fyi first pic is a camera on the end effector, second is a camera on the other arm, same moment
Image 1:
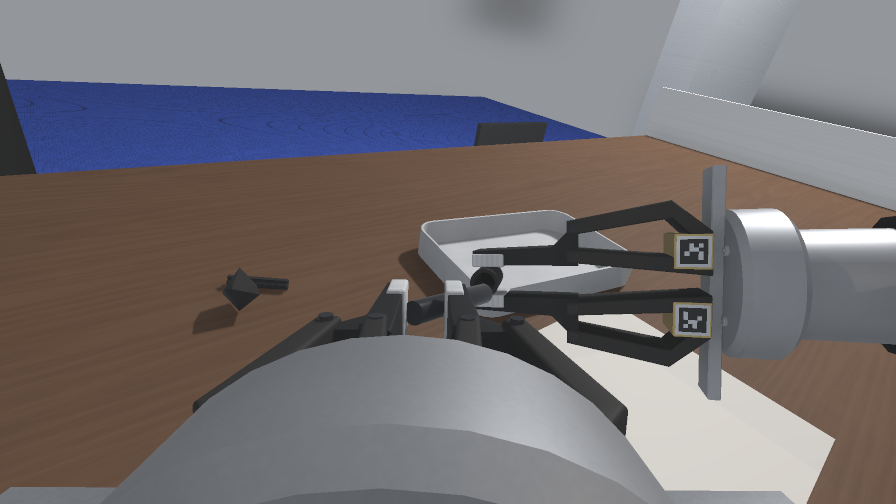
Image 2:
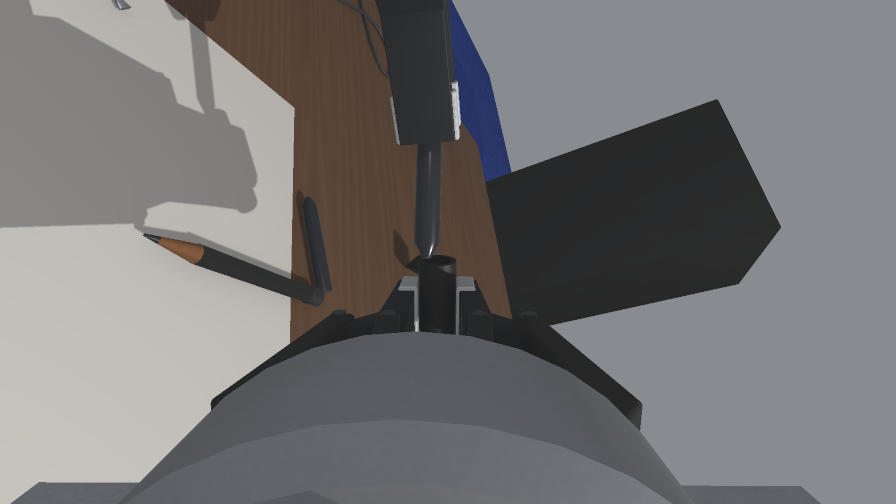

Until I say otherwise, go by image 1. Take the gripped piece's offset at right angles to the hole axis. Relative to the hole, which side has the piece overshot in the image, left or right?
Right
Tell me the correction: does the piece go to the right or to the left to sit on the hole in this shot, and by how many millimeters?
To the left, 3.2 millimeters
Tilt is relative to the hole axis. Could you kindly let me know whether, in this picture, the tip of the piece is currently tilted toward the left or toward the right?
The tip is tilted toward the right.
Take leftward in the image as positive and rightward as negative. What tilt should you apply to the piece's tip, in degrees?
23°
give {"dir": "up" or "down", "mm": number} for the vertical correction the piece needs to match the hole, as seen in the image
{"dir": "up", "mm": 4.2}
